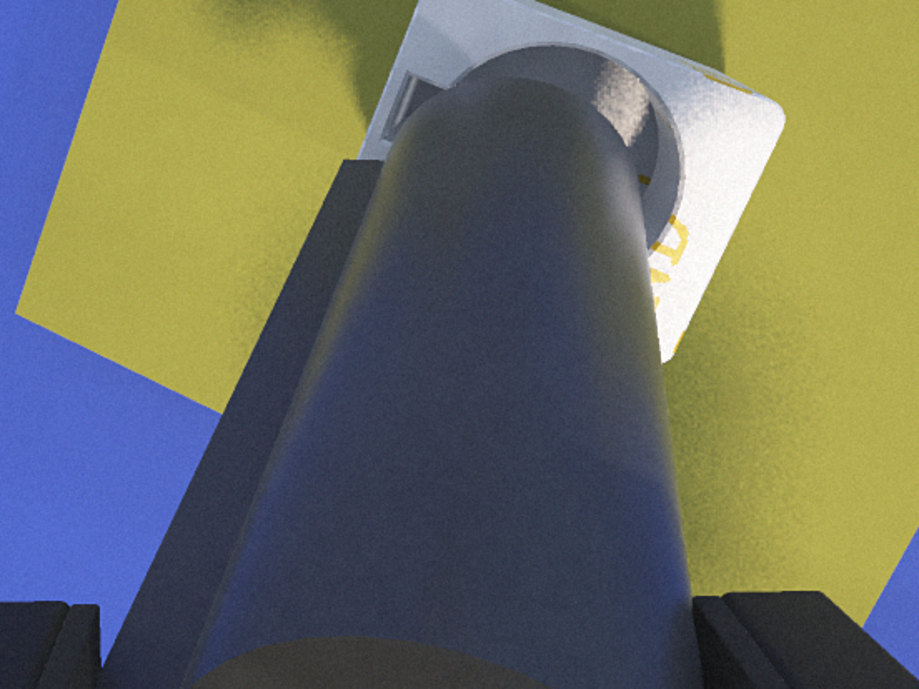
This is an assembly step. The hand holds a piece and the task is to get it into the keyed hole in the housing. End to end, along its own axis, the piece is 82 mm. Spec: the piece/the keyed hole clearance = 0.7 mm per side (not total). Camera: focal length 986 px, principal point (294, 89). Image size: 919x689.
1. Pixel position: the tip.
(507, 192)

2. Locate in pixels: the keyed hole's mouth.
(547, 170)

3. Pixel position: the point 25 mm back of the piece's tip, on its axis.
(493, 298)

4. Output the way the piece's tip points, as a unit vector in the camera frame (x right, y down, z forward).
[0.25, -0.37, 0.89]

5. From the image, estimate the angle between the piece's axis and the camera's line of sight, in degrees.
28

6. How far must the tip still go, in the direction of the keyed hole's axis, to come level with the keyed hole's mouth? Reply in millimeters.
Can't tell exactly from nearly end-on: about 1 to 16 mm. A side view would settle it.

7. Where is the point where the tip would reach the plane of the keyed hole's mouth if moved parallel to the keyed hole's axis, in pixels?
(508, 182)

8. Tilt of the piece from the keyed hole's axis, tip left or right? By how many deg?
1° right

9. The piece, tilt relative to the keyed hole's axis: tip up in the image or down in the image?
Up

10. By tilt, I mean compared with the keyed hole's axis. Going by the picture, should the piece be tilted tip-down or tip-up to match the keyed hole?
tip-down

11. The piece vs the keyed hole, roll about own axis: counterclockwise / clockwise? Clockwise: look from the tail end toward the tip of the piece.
Counterclockwise

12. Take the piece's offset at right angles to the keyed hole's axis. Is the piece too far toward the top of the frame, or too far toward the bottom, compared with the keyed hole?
Too far toward the bottom

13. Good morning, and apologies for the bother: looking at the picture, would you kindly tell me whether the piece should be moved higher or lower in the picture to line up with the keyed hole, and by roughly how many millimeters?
Higher, by 1.9 mm
